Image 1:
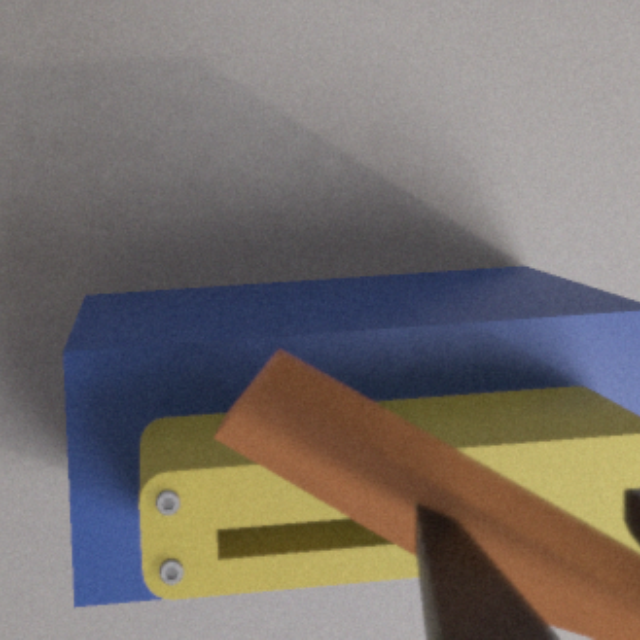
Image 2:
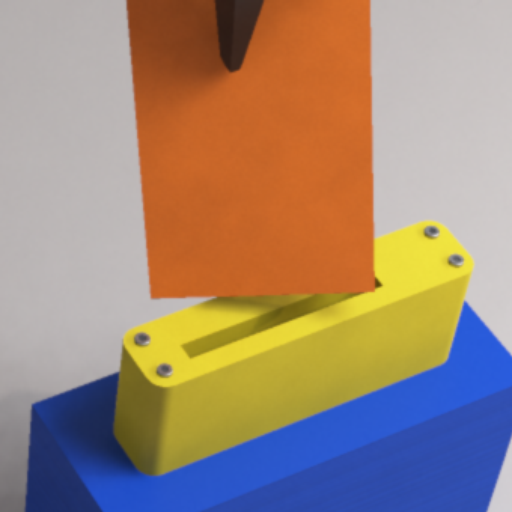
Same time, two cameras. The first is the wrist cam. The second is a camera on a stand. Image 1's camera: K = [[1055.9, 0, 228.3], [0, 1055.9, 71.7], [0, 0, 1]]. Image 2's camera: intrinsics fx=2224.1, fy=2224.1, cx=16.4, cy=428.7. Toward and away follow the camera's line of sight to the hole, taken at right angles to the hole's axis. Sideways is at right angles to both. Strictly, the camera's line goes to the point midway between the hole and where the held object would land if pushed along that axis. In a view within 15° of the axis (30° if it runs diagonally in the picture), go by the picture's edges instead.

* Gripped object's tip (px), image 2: x=262, y=292
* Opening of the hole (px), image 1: x=384, y=530
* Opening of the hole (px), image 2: x=283, y=315

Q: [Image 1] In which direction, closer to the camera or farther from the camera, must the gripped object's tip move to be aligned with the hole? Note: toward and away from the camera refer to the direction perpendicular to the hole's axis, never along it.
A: Farther

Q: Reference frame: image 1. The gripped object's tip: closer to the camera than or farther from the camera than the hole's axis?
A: Closer
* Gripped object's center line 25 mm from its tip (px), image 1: x=394, y=515

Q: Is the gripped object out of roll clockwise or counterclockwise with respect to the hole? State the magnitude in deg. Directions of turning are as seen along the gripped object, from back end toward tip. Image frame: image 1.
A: 33° clockwise

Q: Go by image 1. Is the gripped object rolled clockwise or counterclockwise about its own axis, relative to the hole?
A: Clockwise

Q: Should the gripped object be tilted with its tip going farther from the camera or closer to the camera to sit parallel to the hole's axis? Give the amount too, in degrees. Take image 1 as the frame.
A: 16° closer

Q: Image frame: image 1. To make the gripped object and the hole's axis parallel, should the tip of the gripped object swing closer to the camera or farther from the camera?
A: Closer
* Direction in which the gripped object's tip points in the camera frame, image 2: [0.10, 0.82, 0.56]
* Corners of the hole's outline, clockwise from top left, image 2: x=180, y=345, x=372, y=273, x=383, y=285, x=190, y=358
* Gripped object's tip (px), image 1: x=366, y=514
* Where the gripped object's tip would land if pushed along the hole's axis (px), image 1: x=359, y=502
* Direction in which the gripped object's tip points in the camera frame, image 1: [-0.06, 0.38, 0.92]
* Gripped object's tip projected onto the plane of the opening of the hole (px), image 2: x=259, y=307
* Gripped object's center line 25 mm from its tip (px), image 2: x=258, y=215

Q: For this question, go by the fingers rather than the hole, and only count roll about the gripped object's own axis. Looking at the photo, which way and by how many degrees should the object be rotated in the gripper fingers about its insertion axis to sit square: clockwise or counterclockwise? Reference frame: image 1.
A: counterclockwise, 32°

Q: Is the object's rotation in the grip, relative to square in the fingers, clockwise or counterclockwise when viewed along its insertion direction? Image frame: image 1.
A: Clockwise
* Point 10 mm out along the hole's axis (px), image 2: x=287, y=291

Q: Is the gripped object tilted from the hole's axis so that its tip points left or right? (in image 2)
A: Right
